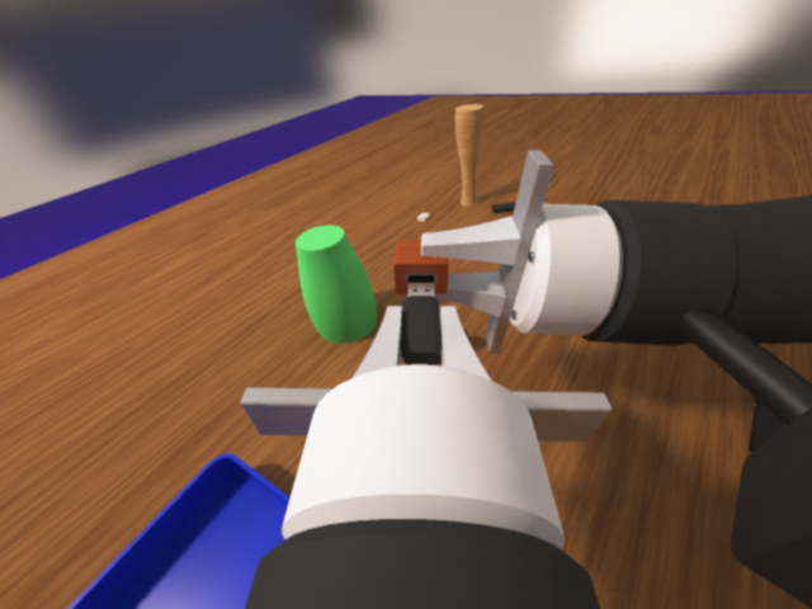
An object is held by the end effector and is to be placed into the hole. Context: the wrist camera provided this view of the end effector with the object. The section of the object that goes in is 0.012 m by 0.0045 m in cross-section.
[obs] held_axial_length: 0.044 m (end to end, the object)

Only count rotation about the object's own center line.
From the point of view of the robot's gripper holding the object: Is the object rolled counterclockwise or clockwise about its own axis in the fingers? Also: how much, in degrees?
0°
